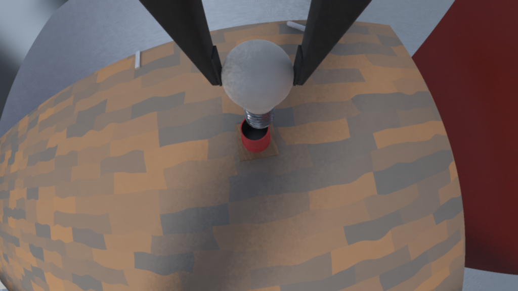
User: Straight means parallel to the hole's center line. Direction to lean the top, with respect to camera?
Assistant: Toward the camera.

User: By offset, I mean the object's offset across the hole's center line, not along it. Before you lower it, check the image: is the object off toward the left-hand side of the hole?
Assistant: No

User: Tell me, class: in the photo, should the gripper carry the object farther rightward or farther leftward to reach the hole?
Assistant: It should carry it farther leftward.
